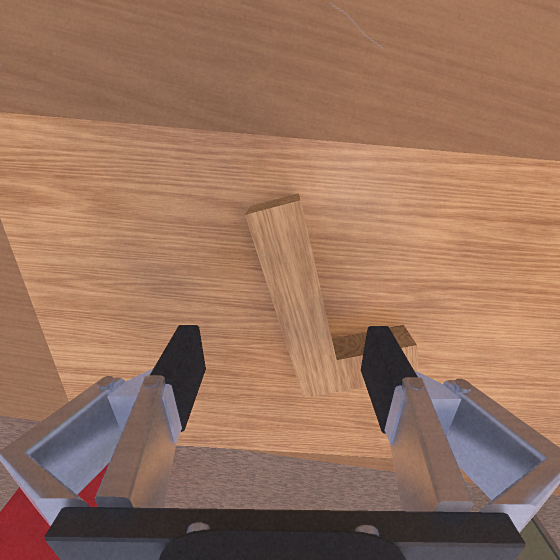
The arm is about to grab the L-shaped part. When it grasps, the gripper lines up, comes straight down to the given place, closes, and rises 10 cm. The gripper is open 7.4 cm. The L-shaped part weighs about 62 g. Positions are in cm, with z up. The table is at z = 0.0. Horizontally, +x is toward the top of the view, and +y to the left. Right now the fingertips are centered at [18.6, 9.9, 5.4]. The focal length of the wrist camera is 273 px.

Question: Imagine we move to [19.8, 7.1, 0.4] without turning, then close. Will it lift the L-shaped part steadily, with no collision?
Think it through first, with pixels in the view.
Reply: Open fingertips: [269, 278] and [391, 278]
Their height above the table: 0.4 cm
Way in: a finger hits the L-shaped part at [264, 269].
Answer: No.

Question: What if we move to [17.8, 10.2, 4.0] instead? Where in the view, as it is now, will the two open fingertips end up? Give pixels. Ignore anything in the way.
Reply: [206, 342] and [348, 343]

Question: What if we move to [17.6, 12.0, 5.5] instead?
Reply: [162, 365] and [317, 366]
